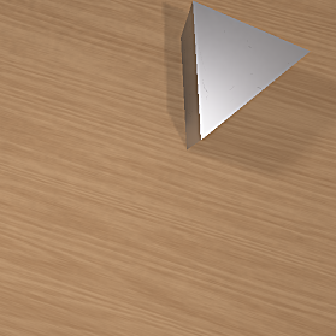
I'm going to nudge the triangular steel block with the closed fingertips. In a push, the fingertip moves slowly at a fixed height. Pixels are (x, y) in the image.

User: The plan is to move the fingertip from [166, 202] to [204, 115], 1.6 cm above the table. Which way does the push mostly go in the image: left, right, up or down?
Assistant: up

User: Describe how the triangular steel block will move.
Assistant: It slides along with almost no turn.
